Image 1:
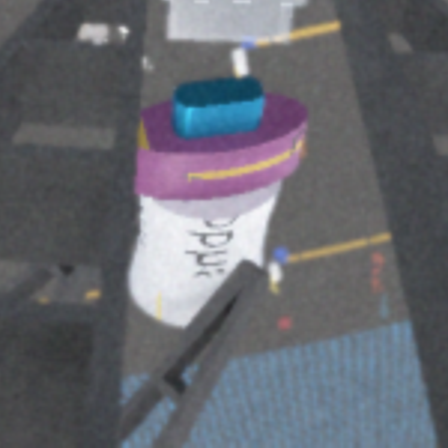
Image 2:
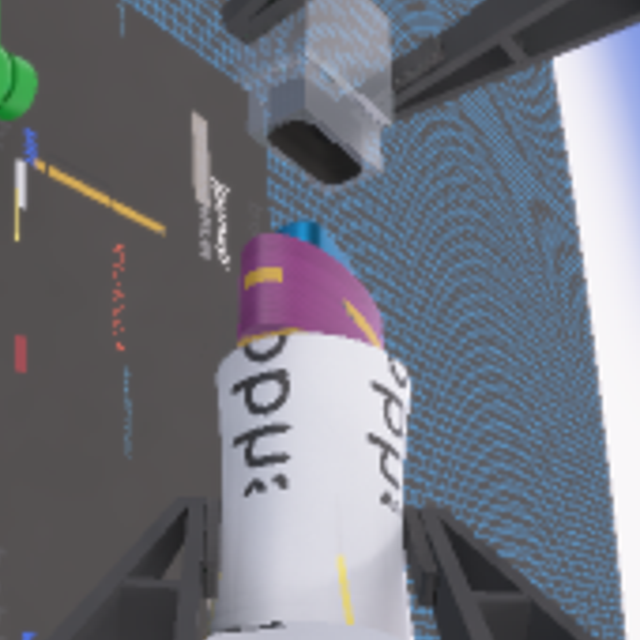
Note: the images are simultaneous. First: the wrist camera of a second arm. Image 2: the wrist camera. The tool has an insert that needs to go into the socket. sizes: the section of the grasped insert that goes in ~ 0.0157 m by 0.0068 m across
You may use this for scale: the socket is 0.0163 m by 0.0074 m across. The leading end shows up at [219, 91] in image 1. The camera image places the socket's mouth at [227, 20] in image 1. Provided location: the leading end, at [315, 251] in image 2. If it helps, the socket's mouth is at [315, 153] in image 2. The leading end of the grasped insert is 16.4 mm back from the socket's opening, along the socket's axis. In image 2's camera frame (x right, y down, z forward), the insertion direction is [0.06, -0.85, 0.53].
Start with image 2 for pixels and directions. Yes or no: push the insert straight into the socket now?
No. Roll the insert 13 deg anticlockwise, as seen from its rear end. Then push it straight in.

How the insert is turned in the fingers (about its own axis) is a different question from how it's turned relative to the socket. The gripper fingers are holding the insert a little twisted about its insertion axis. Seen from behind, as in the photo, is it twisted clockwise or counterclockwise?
Counterclockwise

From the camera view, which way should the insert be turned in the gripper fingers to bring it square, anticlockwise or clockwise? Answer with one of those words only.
clockwise
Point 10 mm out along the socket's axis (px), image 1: [222, 64]
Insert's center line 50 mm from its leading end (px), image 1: [197, 262]
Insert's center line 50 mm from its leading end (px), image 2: [310, 606]
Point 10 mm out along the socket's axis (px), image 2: [315, 211]
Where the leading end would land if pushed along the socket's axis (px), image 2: [315, 153]
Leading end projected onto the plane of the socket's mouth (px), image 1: [227, 19]
